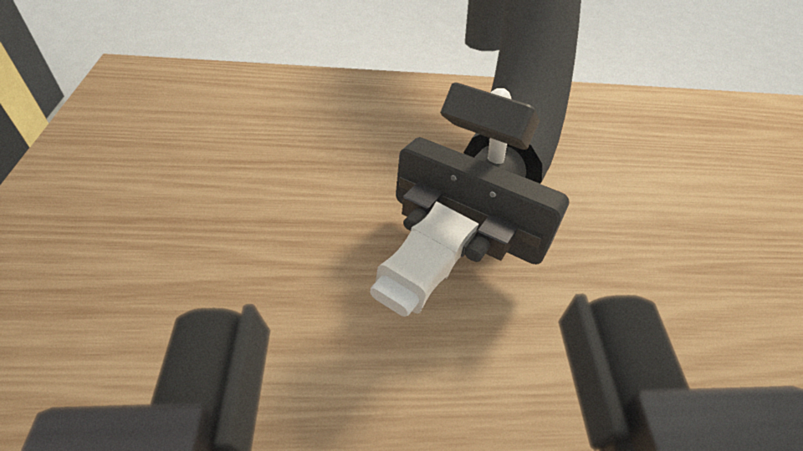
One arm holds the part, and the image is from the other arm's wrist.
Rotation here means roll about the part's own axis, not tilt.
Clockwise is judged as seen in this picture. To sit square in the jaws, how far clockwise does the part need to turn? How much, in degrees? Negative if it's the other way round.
-4
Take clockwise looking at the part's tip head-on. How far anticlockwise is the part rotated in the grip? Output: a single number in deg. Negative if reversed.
-4
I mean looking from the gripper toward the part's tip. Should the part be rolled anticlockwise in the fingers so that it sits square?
No
